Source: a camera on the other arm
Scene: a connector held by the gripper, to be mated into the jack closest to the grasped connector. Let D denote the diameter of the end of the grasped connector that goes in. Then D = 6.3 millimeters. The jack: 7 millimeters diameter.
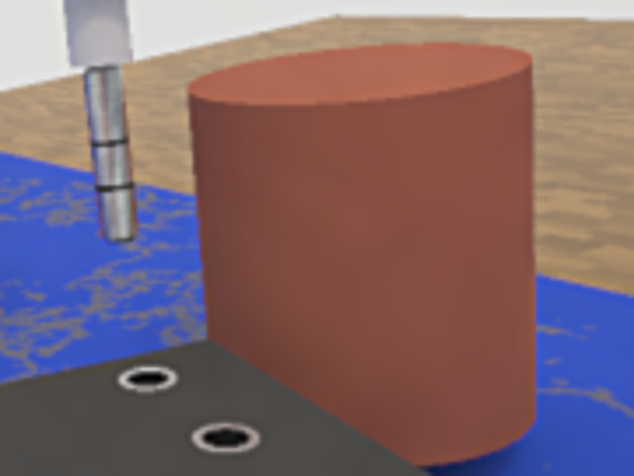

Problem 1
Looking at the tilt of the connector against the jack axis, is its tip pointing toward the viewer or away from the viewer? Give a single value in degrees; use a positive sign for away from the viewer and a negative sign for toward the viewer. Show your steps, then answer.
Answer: If it were straight, the connector would be seen about 73° from end-on
It's seen about 79° from end-on
Its top leans 79 - 73 = 6° away from the viewer, so its tip points toward the viewer
=> -6
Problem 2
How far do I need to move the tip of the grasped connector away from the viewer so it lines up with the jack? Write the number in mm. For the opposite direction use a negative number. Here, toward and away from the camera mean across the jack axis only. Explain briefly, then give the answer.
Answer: Tip at (120, 240), jack at (147, 378)
Gap along the axis ≈ 23.7 mm
Pushed straight in, it lands at (132, 369)
Its miss has a component of 9.7 px away from the viewer
Scale that way ≈ 2.3 px/mm
Offset = 9.7 / 2.3 = 4.2 mm
=> -4.2
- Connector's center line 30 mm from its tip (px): (101, 64)
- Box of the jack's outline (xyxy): [126, 370, 169, 387]
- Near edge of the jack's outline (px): (148, 387)
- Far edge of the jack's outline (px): (146, 370)
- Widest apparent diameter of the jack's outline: 43 px
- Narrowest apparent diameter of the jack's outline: 16 px
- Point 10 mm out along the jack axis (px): (142, 323)
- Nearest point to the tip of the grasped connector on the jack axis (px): (135, 246)
